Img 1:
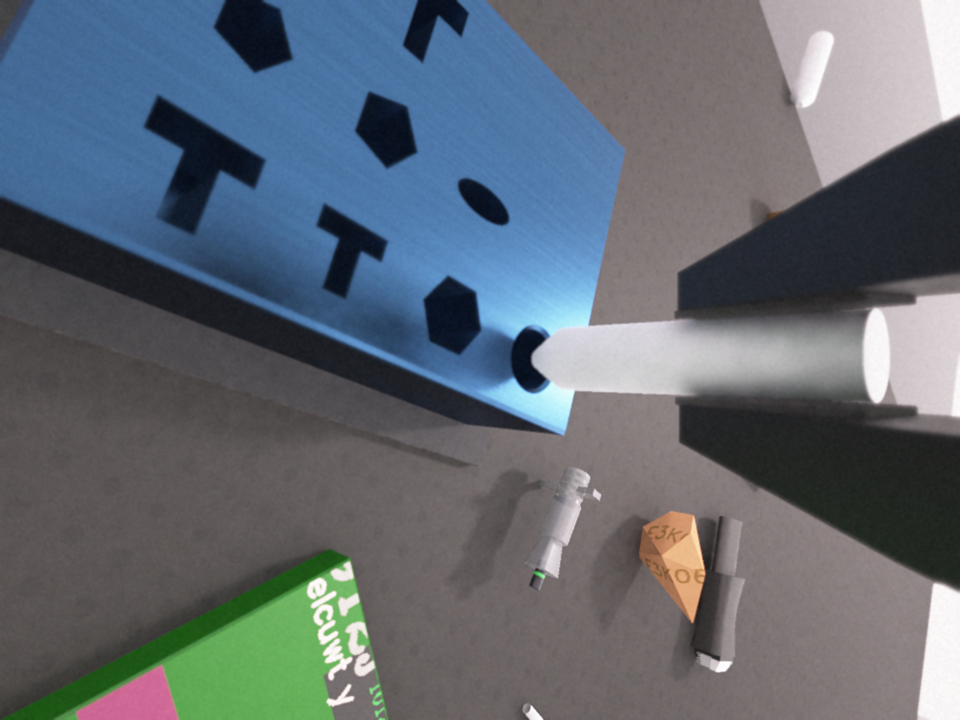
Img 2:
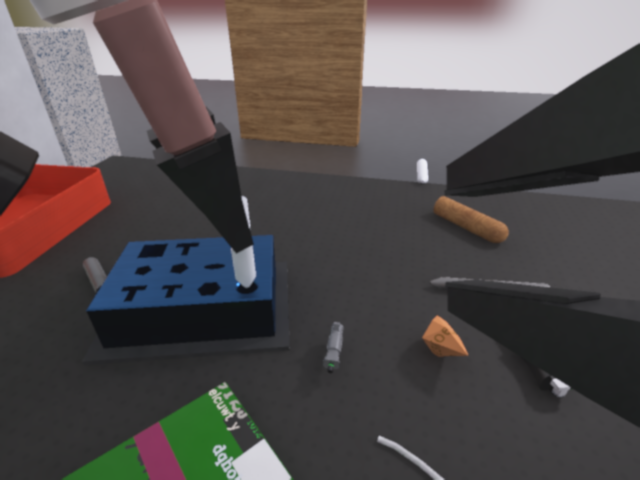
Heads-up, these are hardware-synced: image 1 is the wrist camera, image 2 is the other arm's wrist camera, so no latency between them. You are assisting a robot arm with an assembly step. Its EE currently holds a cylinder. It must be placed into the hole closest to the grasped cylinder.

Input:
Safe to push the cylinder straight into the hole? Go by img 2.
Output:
Yes. It's lined up and straight, so slide it straight in.
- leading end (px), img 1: [537, 359]
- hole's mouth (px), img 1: [534, 359]
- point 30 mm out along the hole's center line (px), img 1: [640, 358]
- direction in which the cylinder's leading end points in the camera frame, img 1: [-0.68, 0.01, 0.73]
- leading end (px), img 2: [246, 285]
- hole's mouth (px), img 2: [247, 286]
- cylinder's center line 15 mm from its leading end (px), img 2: [244, 269]
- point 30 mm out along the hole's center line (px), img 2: [242, 254]
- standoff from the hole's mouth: 1.1 mm
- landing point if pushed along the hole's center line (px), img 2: [247, 286]
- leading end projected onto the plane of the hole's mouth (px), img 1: [534, 359]
